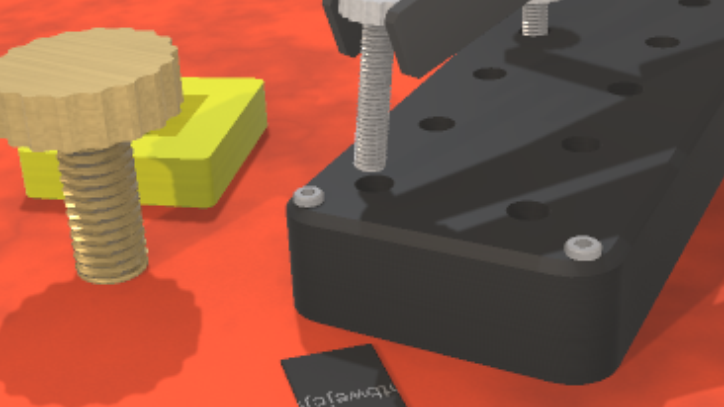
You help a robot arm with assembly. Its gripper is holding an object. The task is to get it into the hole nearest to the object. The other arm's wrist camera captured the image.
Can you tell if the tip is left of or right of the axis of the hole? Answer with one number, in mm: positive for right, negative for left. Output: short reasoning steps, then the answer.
Tip at [369, 165], hole at [374, 183]
Gap along the axis ≈ 4.1 mm
Pushed straight in, it lands at [370, 185]
Its miss has a component of 3.8 px left
Scale that way ≈ 5.43 px/mm
Offset = 3.8 / 5.43 = 0.7 mm
=> -0.7

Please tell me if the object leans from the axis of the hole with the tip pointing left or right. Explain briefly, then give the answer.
Tip at [369, 165]
30 mm back along its center line: [380, 11]
If it were straight, that would be at [361, 11]
The difference has a component of 18.4 px right
At about 5.82 px/mm, that's 18.4 / 5.82 = 3.2 mm
Its back end leans asin(3.2 / 30) = 6° that way, so its tip points left
=> left

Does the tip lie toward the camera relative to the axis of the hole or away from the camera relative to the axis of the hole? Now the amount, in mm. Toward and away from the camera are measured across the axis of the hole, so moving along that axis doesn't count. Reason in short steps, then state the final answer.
Tip at [369, 165], hole at [374, 183]
Gap along the axis ≈ 4.1 mm
Pushed straight in, it lands at [370, 185]
Its miss has a component of 1.5 px toward the camera
Scale that way ≈ 2.39 px/mm
Offset = 1.5 / 2.39 = 0.6 mm
=> toward, 0.6 mm

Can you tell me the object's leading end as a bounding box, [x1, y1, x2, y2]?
[353, 158, 385, 172]

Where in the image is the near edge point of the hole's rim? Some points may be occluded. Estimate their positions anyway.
[374, 192]

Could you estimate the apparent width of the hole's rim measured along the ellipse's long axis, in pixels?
40 px

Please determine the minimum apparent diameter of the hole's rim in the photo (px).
18 px

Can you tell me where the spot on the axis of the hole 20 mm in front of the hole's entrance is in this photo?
[369, 84]

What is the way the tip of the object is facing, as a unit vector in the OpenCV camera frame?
[0.02, 0.90, 0.44]

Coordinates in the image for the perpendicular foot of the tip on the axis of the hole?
[373, 163]

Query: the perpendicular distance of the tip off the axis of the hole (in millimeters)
0.9 mm
